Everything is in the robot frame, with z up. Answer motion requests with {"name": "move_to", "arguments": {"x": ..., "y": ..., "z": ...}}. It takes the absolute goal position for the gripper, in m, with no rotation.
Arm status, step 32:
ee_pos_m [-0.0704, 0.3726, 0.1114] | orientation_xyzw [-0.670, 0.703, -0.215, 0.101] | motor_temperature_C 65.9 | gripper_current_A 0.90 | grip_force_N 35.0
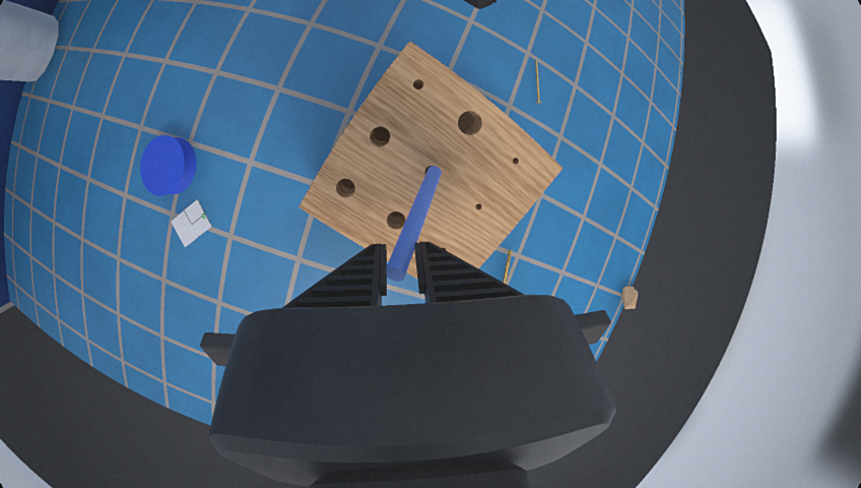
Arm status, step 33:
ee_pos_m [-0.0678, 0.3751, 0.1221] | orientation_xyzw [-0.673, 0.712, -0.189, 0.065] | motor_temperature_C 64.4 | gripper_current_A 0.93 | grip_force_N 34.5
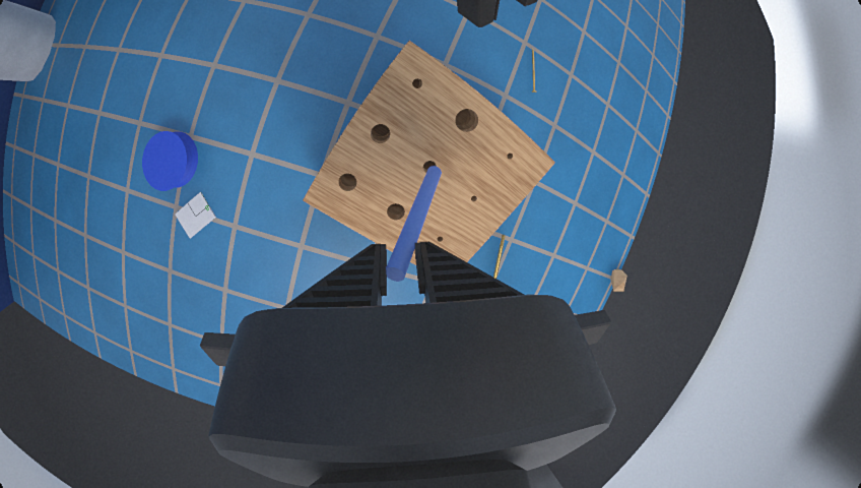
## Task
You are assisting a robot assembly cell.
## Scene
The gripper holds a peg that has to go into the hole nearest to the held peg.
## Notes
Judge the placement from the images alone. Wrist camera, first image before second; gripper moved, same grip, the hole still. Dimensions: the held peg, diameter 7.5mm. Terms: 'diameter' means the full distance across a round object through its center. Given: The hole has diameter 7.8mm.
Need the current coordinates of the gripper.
[-0.0678, 0.3751, 0.1221]
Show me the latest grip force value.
34.5 N
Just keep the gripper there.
{"name": "move_to", "arguments": {"x": -0.0678, "y": 0.3751, "z": 0.1221}}
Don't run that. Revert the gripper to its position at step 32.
{"name": "move_to", "arguments": {"x": -0.0704, "y": 0.3726, "z": 0.1114}}
